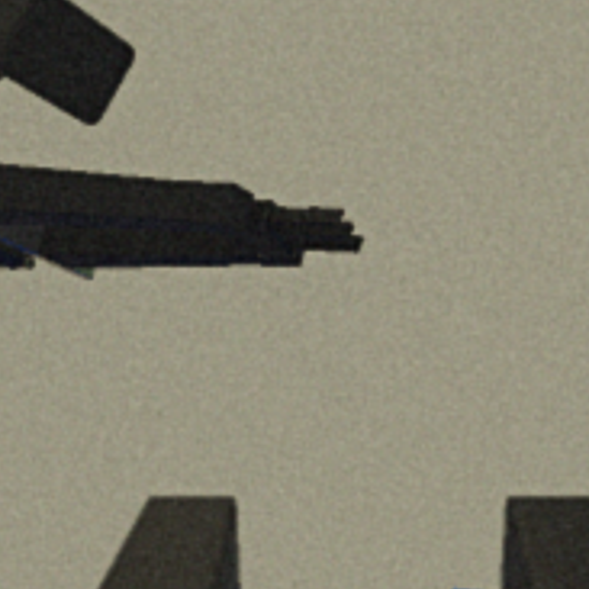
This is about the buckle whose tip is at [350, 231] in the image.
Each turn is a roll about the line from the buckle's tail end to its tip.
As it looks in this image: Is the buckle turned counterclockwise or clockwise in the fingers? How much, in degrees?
15.2° clockwise

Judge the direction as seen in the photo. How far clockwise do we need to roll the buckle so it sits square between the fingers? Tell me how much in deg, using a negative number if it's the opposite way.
-15.2
